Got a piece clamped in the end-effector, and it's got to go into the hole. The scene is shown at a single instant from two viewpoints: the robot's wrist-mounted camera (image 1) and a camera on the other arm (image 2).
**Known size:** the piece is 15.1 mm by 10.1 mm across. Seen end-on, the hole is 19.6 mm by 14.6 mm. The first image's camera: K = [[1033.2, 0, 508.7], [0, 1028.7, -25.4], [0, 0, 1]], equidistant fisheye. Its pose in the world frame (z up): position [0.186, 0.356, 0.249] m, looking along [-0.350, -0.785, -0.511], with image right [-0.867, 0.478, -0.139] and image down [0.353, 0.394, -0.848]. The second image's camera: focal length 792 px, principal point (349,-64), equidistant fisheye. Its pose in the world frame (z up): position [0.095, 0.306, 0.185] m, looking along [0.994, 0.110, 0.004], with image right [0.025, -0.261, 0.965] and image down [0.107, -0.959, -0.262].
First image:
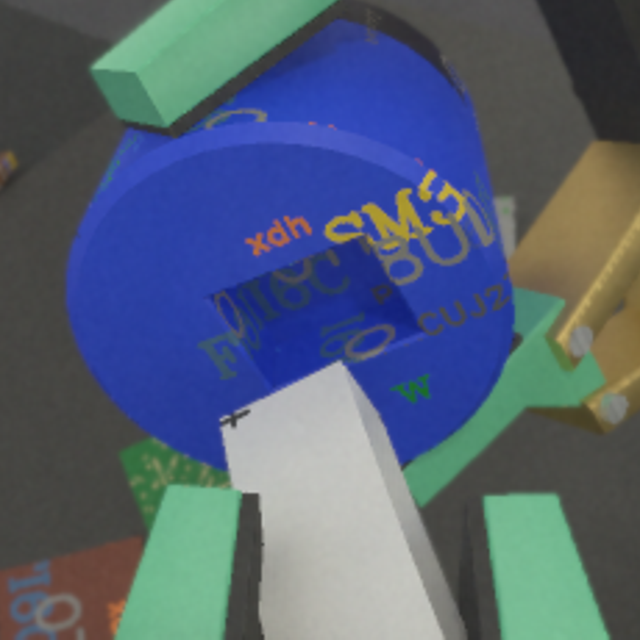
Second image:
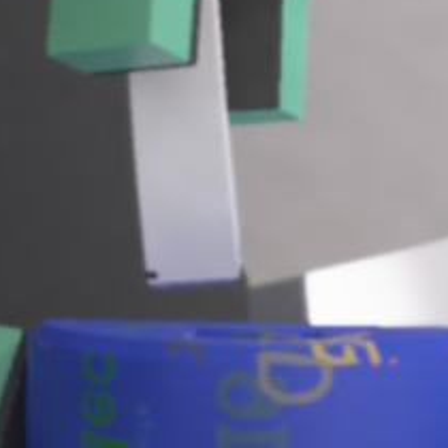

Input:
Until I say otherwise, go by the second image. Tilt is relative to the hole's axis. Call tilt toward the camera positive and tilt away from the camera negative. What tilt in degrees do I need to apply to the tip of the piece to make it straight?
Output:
+11°
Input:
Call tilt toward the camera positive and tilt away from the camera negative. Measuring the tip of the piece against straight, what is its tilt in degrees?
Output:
-11°
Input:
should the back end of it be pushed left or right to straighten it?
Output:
right
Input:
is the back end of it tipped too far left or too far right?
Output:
left
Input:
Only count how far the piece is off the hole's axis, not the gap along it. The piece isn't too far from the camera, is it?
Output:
Yes, it is.
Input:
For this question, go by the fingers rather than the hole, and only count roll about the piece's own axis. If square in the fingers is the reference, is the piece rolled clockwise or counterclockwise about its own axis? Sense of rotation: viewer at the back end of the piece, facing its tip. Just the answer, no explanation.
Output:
Counterclockwise
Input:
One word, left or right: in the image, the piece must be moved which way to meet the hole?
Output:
right
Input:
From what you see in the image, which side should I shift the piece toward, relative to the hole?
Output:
The right
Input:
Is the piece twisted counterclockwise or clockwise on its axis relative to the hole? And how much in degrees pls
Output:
Clockwise, 1°
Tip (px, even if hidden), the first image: (300,415)
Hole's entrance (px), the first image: (315,318)
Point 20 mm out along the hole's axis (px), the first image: (307,437)
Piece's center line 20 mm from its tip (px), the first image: (338,545)
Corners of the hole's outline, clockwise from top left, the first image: (207,299), (364,237), (422,334), (272,390)
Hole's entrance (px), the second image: (257,333)
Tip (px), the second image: (198,274)
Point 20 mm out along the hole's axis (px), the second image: (257,164)
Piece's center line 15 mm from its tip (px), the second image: (186,152)
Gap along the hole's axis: 0.69 cm
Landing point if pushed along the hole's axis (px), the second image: (198,329)
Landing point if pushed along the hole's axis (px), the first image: (303,377)
